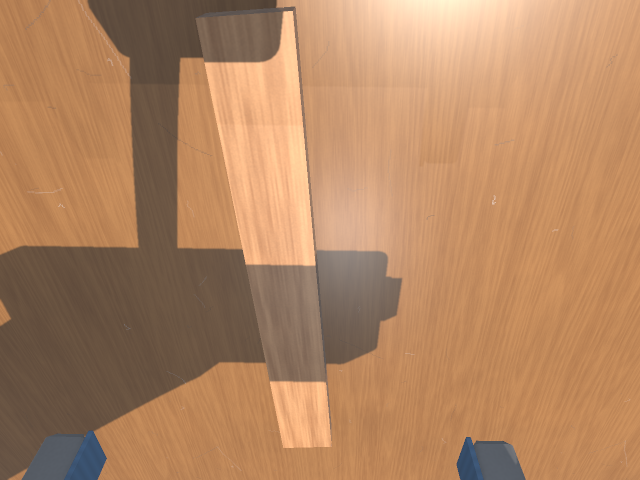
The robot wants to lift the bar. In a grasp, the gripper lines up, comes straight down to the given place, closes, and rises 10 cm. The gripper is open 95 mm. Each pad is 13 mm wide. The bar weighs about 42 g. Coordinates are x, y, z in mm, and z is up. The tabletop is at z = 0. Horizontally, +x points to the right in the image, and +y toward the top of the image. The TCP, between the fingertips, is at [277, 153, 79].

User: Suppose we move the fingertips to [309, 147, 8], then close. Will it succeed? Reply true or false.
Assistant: false

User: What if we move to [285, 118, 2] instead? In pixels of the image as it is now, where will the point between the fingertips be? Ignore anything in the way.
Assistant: [317, 329]

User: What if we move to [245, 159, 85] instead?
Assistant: [146, 454]

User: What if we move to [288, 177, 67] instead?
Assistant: [323, 350]

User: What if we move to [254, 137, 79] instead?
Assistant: [201, 477]
